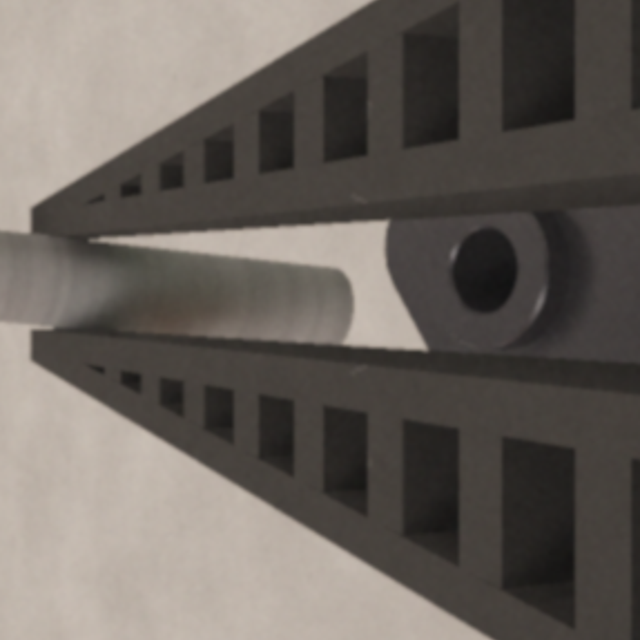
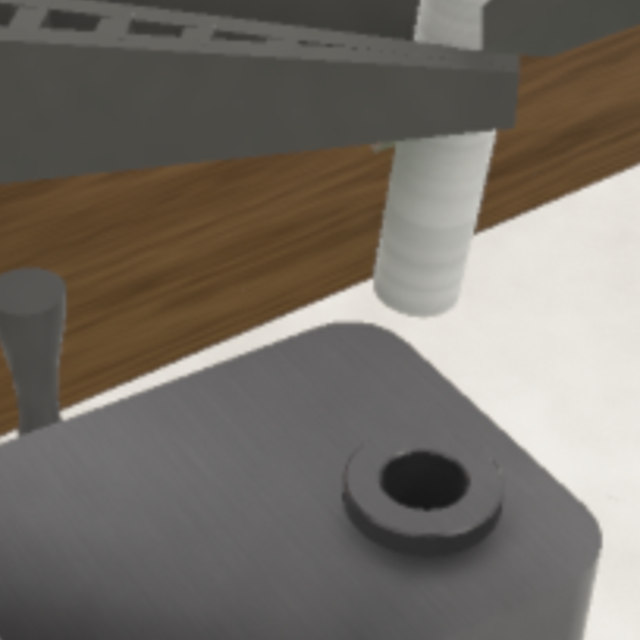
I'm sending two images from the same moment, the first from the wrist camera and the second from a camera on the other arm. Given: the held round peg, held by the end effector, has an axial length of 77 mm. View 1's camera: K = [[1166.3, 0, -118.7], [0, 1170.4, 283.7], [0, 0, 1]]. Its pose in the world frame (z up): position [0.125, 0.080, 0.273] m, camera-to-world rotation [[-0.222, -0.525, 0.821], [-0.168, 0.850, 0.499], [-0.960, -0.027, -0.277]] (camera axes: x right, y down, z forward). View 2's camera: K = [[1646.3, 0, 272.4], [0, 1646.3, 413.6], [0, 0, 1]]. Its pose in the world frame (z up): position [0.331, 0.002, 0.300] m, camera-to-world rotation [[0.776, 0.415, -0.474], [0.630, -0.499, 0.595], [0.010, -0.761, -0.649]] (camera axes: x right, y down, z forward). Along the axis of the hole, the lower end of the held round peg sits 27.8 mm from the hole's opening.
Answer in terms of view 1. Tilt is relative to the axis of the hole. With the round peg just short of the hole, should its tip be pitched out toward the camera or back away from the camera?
Back away from the camera

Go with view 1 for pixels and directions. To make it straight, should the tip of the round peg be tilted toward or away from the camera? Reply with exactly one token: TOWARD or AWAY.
AWAY

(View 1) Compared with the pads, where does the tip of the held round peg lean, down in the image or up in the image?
down

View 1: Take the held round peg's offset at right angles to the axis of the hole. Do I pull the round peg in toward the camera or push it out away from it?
Push it out away from the camera, 3.4 mm.

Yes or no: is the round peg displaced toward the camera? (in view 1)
Yes

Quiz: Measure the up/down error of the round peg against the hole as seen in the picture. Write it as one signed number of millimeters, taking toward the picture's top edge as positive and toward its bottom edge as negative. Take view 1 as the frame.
-6.1 mm

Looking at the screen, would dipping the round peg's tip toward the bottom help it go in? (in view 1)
No

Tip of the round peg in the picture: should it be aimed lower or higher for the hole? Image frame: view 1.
higher

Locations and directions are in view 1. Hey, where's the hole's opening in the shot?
(482, 270)

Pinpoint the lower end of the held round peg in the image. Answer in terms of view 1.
(328, 310)

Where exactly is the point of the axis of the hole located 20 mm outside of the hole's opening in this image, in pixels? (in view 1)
(362, 265)

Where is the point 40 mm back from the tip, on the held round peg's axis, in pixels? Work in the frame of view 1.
(42, 280)

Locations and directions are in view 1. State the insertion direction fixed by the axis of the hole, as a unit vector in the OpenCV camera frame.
[0.96, 0.03, 0.28]

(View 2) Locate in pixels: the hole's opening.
(423, 478)

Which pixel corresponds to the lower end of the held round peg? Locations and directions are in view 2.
(416, 288)

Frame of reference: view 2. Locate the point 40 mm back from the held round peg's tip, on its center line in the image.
(468, 22)

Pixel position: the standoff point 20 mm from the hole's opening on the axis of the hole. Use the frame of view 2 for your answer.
(434, 366)

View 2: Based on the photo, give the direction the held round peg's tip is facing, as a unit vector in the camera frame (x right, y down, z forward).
[-0.09, 0.70, 0.71]

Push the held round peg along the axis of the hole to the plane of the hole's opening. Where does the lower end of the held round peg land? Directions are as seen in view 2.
(403, 447)

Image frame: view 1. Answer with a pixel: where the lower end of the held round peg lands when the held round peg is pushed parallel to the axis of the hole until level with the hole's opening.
(499, 314)
